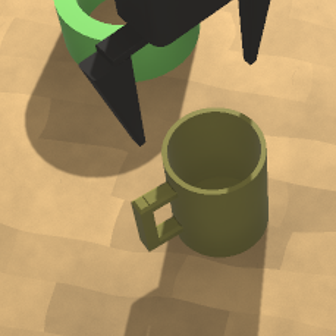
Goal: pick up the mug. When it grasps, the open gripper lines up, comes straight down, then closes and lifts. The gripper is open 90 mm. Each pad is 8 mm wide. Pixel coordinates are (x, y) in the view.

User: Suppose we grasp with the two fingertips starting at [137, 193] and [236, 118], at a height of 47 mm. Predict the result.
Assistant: It slips out as the fingers close.
